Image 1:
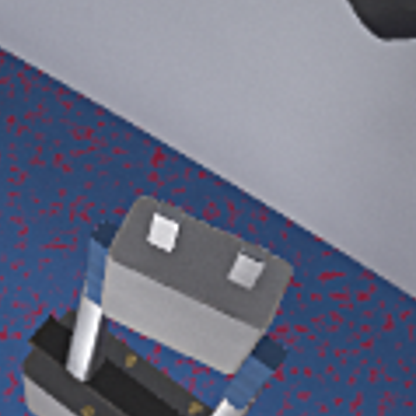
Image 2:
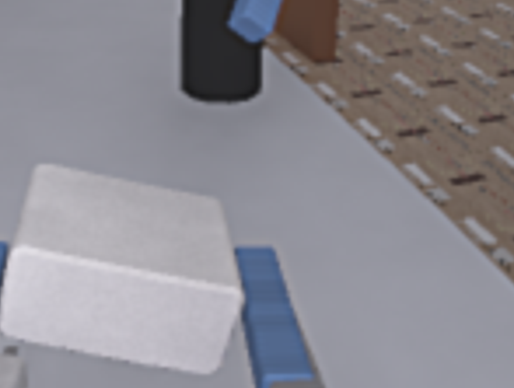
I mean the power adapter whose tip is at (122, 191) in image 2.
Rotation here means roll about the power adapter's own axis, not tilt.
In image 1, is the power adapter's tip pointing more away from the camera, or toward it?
Toward

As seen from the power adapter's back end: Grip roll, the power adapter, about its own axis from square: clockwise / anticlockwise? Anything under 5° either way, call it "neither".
Clockwise

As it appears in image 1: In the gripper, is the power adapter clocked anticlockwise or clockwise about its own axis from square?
Anticlockwise

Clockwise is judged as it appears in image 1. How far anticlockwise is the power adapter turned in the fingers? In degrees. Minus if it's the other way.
12
